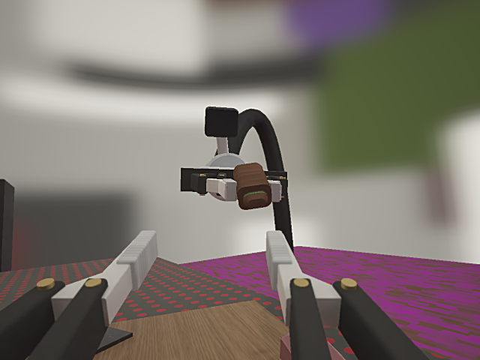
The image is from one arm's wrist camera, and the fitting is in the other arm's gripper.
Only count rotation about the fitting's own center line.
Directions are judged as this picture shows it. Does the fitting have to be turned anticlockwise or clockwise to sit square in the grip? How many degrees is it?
11.5° clockwise

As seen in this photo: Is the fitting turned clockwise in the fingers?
no

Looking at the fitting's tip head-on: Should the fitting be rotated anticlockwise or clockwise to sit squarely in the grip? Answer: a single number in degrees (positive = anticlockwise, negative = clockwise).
-11.5

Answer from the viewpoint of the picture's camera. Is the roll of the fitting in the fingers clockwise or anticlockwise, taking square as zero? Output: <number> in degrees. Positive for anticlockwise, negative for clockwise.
11.5
